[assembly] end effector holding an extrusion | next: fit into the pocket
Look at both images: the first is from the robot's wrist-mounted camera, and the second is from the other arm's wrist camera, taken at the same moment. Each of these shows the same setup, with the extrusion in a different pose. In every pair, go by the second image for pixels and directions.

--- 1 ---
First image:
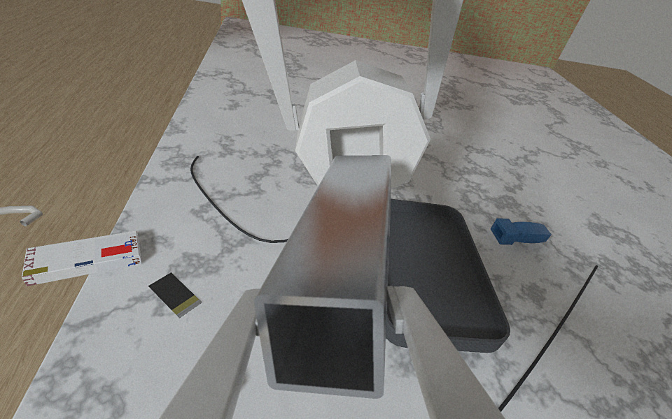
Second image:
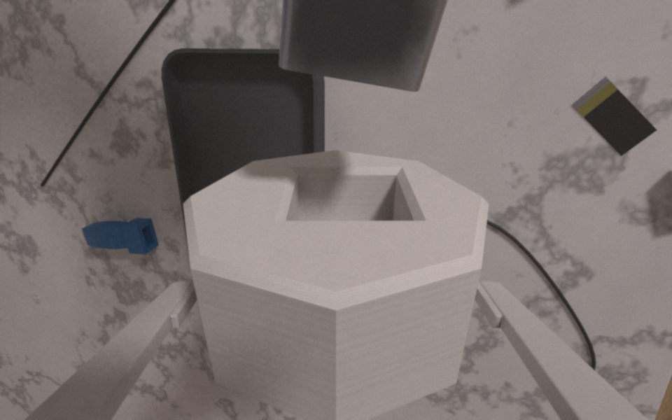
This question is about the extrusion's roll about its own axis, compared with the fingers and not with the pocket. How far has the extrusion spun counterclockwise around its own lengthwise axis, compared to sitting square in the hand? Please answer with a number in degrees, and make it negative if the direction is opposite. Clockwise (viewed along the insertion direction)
+3
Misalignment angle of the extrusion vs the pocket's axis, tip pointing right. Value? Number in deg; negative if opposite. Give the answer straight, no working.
-10
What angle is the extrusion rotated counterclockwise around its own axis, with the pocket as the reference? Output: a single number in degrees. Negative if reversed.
-1
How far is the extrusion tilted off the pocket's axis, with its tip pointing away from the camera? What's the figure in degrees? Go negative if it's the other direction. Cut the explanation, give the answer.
+12
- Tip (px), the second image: (350, 57)
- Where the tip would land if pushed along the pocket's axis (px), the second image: (348, 189)

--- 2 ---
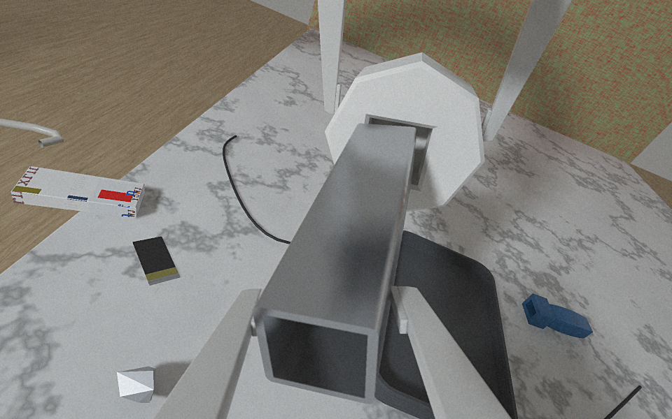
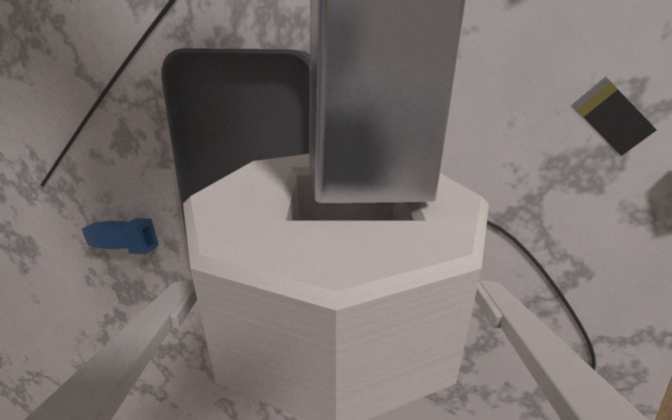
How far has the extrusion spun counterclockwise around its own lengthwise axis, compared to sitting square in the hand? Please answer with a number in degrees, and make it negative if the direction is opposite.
+1
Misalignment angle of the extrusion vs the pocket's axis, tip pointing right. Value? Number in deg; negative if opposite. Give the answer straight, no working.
-2
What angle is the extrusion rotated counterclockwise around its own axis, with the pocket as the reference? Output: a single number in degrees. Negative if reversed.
+7
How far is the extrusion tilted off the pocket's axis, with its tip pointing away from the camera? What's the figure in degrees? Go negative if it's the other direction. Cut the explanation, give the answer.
-5
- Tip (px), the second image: (366, 182)
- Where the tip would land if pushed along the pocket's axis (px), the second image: (365, 190)
